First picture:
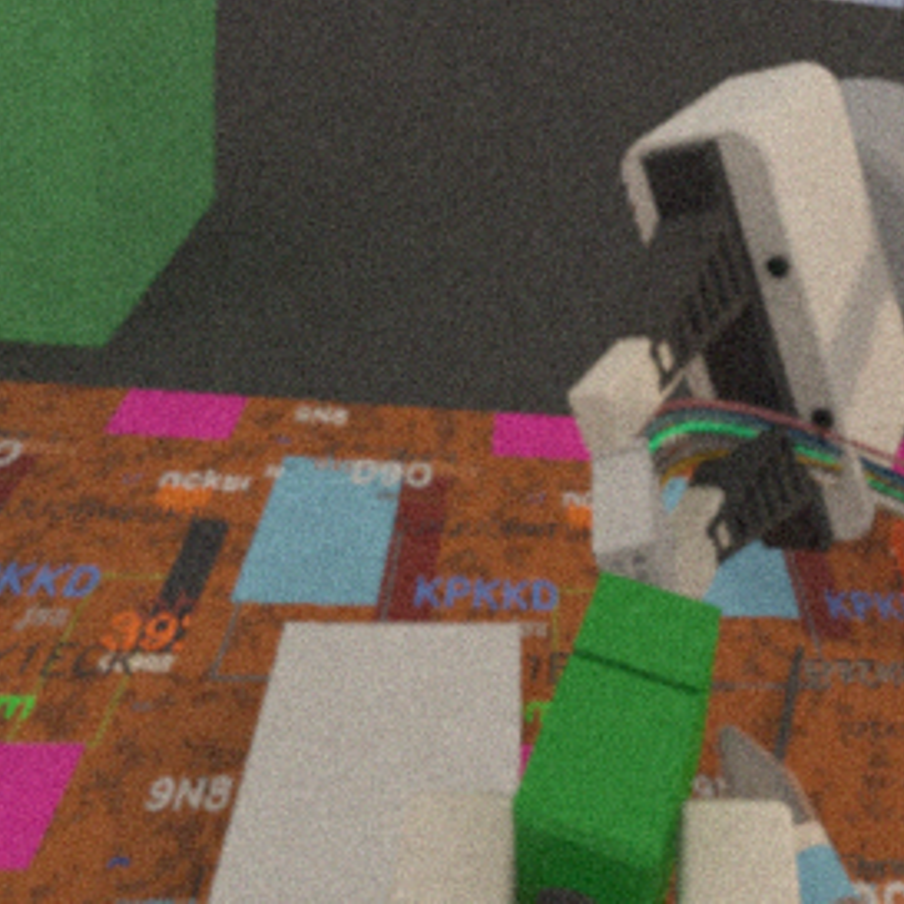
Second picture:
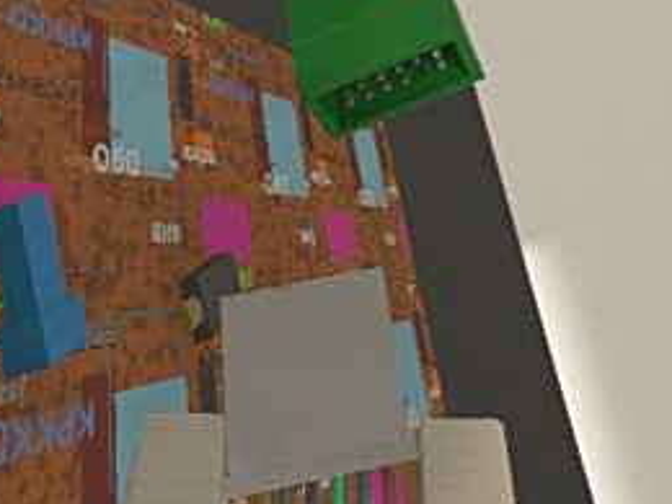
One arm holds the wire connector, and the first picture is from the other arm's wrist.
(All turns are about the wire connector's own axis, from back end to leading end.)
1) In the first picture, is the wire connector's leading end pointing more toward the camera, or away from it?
toward
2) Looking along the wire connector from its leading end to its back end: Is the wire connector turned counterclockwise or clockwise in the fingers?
clockwise
